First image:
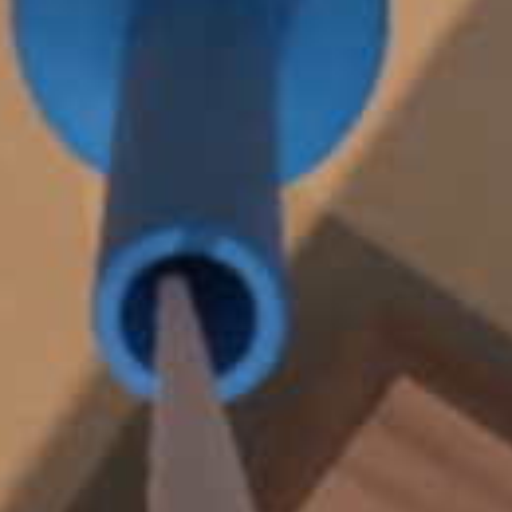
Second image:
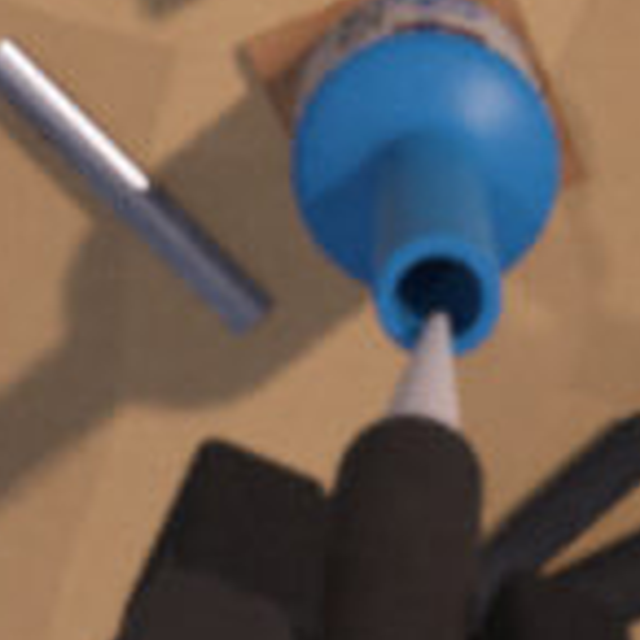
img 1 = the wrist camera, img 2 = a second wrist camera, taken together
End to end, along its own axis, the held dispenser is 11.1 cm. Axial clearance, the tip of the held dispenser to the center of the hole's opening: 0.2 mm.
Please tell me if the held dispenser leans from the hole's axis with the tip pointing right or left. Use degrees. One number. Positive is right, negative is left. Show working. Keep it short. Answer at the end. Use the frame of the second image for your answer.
Tip at (438, 322)
50 mm back along its center line: (411, 478)
If it were straight, that would be at (455, 496)
The difference has a component of 42.0 px left
At about 13.25 px/mm, that's 42.0 / 13.25 = 3.2 mm
Its tail end leans asin(3.2 / 50) = 4° that way, so its tip points right
Answer: +4

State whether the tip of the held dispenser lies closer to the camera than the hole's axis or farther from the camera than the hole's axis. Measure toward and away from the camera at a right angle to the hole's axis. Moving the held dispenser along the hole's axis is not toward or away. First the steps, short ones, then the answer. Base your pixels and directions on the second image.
The second image: tip at (438, 322), hole at (438, 299)
The first image: tip at (172, 289), hole at (188, 319)
Let g be the gap along the axis, d the offset away from the second image's camera, and s the offset to the right in the second image
s ≈ -0.2 mm
In the second image it looks 2.2 mm out along the axis: 0.26 g + 0.97 d = 2.2
In the first image it looks -1.7 mm out along the axis: 0.4 g - 0.77 d + 0.5 s = -1.7
Solving: g = 0.2 mm, d = 2.2 mm
Answer: Farther

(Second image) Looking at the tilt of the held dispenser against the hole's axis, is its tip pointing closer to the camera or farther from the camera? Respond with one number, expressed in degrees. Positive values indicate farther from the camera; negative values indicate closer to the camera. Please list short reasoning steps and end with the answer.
If it were straight, the held dispenser would be seen about 15° from end-on
It's seen about 14° from end-on
Its tail end leans 15 - 14 = 1° closer to the camera, so its tip points farther from the camera
Answer: +1

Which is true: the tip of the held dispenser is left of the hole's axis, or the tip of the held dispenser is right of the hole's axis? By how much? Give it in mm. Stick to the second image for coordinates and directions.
Left, 0.2 mm
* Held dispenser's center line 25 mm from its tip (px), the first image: (197, 481)
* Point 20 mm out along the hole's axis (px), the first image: (182, 470)
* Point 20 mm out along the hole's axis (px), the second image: (444, 358)
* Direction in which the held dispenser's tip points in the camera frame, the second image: [0.03, -0.32, 0.95]
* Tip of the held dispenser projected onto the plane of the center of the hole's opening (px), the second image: (438, 321)
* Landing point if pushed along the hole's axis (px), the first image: (173, 288)
